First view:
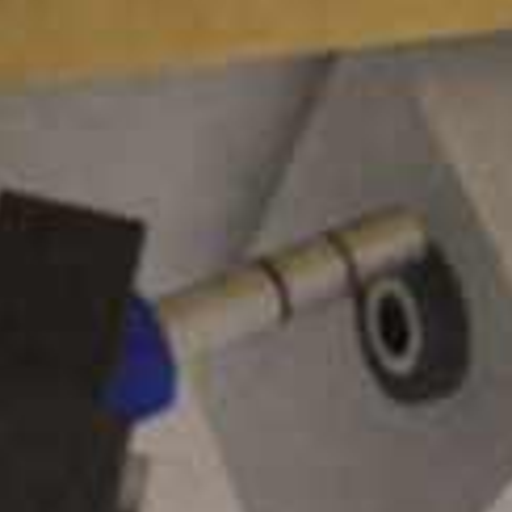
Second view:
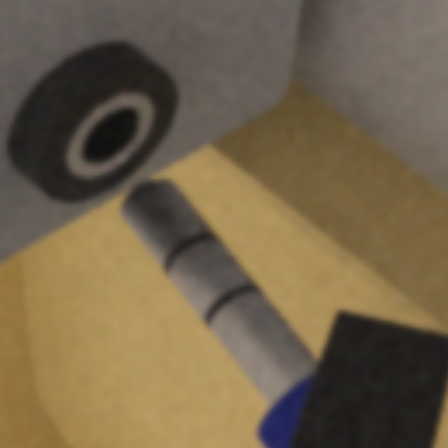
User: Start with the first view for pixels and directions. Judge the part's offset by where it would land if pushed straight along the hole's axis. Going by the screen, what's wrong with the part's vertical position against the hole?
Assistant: It's high
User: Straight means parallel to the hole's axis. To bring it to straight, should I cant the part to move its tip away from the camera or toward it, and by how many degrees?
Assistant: Tip toward the camera, 6°
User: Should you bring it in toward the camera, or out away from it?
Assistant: Out away from it
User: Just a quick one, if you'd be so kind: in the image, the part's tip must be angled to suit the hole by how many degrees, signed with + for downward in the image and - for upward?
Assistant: +11°
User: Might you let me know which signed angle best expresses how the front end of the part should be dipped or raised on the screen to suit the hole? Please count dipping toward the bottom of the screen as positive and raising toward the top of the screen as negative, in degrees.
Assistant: +11°
